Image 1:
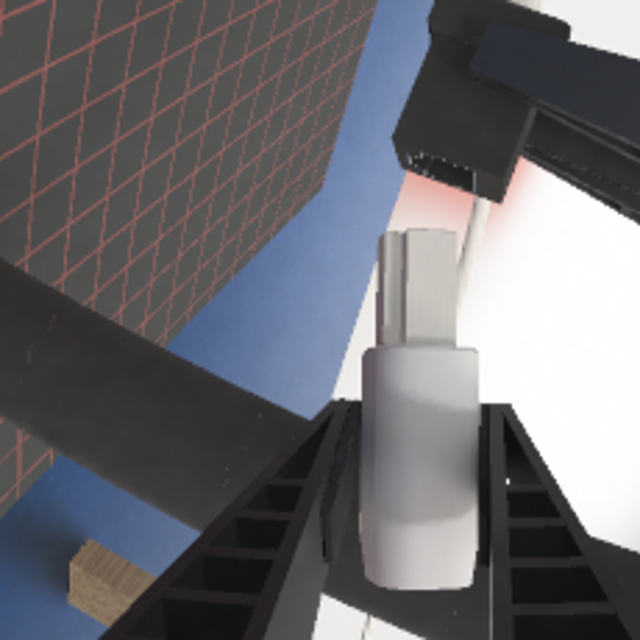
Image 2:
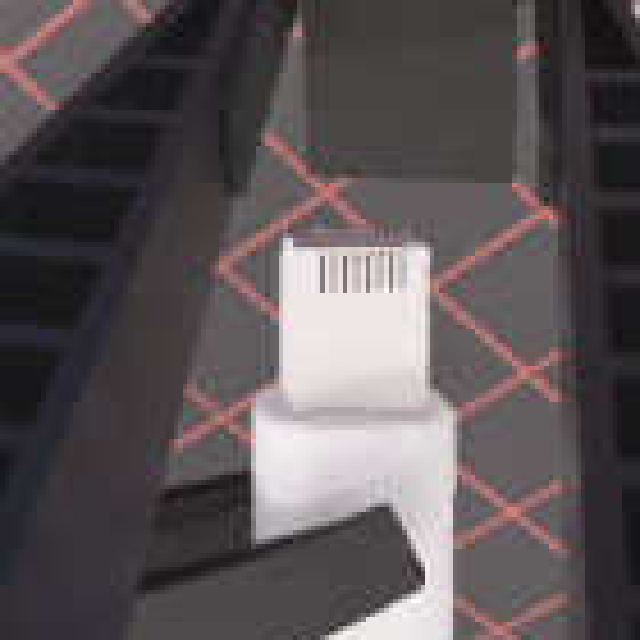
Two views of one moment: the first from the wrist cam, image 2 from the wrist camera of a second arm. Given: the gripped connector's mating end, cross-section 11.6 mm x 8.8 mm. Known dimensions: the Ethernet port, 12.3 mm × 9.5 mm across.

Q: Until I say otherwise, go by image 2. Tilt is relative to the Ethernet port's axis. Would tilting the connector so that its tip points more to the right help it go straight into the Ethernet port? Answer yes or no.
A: no

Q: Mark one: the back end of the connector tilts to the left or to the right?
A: left

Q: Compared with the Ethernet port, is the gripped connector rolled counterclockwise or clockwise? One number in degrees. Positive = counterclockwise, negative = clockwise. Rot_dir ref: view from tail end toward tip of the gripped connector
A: -18

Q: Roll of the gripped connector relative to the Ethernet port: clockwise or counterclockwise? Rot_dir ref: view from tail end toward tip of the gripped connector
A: clockwise

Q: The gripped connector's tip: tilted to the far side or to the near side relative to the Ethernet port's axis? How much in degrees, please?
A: far side, 20°

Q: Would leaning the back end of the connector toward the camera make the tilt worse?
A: Yes
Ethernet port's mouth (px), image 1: (449, 173)
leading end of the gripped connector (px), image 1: (422, 236)
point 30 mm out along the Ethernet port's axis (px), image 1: (371, 373)
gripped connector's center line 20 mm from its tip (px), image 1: (419, 387)
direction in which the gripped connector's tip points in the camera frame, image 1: [0.01, -0.97, 0.25]
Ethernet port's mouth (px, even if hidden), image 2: (416, 134)
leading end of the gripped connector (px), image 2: (354, 239)
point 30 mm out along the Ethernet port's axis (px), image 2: (419, 413)
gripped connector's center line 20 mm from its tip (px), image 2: (352, 452)
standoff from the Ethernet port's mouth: 10.6 mm
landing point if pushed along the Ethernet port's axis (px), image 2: (352, 134)
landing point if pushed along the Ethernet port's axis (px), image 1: (450, 164)
